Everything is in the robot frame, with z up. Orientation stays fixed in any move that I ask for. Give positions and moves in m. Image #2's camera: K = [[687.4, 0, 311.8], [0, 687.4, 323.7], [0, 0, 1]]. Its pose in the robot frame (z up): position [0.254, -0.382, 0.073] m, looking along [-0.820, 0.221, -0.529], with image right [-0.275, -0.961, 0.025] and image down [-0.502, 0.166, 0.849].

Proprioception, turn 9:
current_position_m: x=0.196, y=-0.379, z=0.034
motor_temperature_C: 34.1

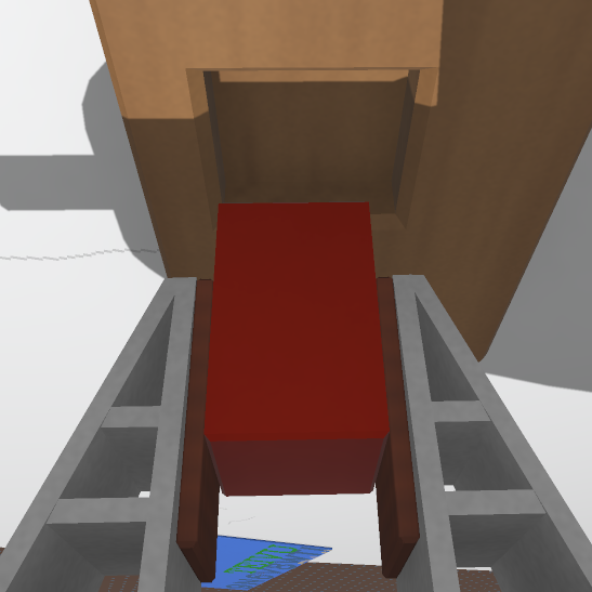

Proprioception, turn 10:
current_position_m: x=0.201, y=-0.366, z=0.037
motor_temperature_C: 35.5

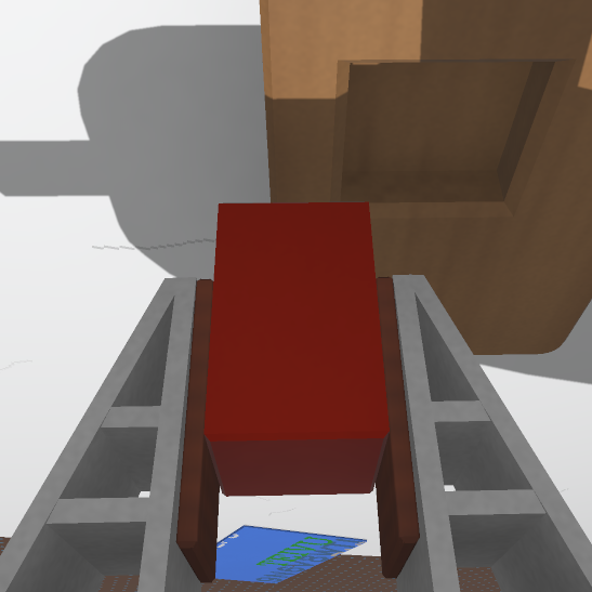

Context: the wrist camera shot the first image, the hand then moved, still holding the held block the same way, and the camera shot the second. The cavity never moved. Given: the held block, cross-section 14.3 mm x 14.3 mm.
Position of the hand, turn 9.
x=0.196, y=-0.379, z=0.034
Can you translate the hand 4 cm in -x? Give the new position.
x=0.161, y=-0.366, z=0.037
